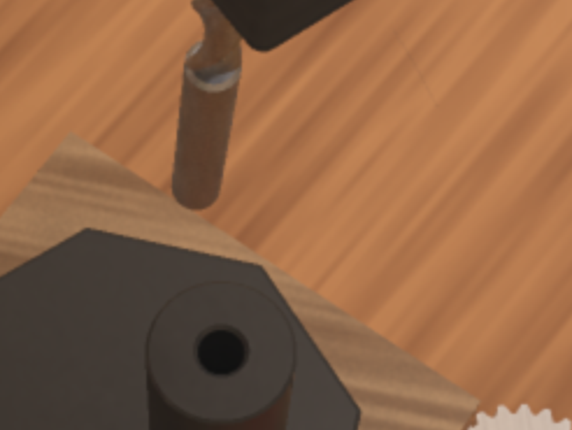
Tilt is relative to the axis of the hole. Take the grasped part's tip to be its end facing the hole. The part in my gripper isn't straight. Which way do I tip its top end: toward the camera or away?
Away from the camera.
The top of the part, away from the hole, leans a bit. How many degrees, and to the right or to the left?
2.5° to the right
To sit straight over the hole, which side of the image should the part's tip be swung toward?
Right
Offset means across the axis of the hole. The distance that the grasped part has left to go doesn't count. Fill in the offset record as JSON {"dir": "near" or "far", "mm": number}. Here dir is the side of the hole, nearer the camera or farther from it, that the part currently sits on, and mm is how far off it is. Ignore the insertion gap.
{"dir": "far", "mm": 3}
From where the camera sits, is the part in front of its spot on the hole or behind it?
behind
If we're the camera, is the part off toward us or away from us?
away from us
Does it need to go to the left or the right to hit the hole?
right
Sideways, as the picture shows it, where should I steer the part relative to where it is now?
Further right
